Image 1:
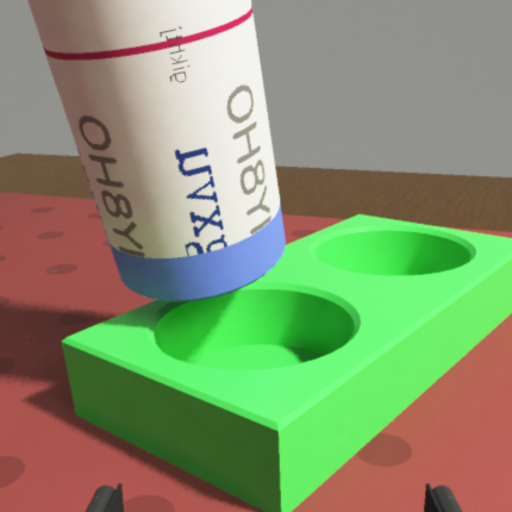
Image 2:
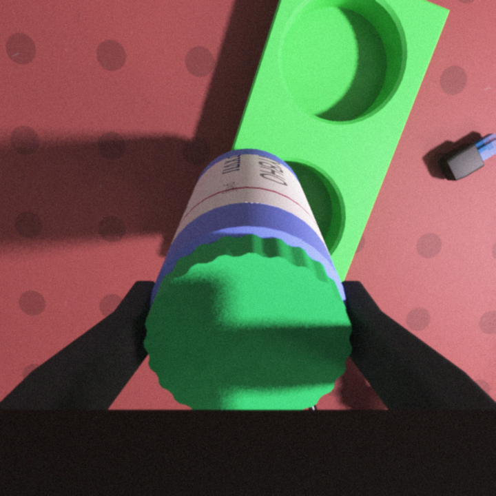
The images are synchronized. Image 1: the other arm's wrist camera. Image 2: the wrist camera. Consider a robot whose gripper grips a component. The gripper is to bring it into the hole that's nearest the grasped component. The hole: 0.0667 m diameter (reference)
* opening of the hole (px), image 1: [253, 319]
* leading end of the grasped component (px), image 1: [203, 258]
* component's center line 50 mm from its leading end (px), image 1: [169, 112]
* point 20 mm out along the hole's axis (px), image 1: [251, 262]
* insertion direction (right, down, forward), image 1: [0.03, 0.89, 0.46]
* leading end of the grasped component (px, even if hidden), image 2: [248, 202]
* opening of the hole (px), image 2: [285, 219]
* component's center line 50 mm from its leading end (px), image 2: [248, 238]
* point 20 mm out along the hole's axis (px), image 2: [290, 224]
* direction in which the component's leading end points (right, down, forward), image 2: [0.00, -0.41, 0.91]
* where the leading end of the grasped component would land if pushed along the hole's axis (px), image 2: [246, 199]
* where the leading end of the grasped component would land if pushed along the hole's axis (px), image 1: [207, 300]

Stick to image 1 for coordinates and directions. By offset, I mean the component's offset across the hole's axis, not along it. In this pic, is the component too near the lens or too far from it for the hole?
Too far

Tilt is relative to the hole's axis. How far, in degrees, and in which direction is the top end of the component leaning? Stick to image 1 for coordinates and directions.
7.2° to the left

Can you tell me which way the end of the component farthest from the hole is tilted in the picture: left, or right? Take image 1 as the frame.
Left

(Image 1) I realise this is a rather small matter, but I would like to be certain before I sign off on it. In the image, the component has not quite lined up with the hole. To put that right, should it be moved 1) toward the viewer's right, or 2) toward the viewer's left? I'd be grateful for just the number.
1

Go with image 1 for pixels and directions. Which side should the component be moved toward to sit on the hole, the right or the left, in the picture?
right

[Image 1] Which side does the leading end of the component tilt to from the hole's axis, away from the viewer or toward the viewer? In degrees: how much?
away, 10.3°

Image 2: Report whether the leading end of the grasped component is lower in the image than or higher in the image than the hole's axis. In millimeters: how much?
higher, 11.5 mm

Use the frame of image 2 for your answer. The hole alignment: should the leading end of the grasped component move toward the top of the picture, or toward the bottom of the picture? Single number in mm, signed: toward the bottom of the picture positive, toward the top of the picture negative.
11.5
